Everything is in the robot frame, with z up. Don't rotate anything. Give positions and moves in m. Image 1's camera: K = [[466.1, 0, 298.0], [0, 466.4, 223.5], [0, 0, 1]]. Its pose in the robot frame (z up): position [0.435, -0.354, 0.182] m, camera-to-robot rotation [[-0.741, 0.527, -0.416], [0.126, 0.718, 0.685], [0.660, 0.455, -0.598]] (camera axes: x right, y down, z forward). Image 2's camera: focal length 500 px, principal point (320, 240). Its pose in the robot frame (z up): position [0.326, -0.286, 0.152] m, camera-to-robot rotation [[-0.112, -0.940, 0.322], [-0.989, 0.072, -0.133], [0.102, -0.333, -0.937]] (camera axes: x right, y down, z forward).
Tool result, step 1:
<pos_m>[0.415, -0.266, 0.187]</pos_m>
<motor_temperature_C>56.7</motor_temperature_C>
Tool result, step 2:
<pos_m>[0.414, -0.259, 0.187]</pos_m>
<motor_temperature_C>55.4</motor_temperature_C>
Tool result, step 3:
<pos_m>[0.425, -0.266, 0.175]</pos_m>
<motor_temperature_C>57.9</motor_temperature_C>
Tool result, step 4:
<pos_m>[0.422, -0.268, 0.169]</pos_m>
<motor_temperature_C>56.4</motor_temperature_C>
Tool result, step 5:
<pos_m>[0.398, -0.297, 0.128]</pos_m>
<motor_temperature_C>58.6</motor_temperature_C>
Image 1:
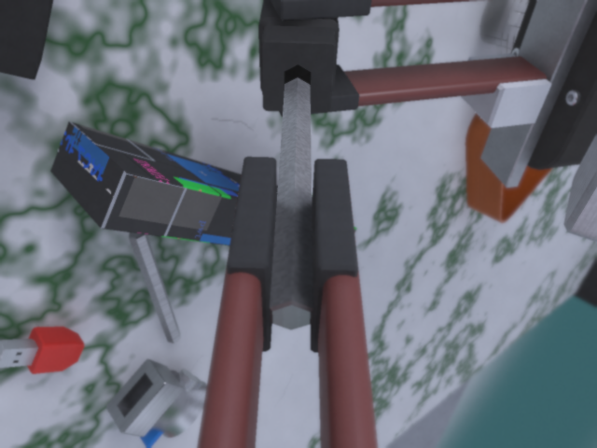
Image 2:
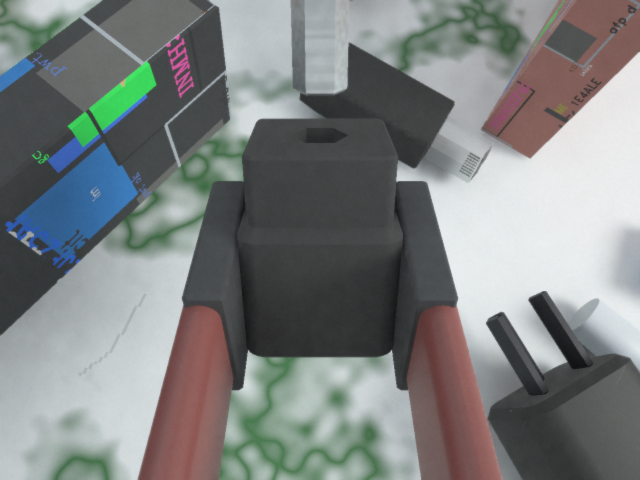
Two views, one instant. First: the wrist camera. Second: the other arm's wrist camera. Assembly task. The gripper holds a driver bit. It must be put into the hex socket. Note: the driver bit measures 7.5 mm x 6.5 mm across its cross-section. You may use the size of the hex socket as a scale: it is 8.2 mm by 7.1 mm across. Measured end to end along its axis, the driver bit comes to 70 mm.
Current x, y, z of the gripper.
[0.398, -0.297, 0.128]
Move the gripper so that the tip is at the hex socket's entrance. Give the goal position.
[0.394, -0.297, 0.123]
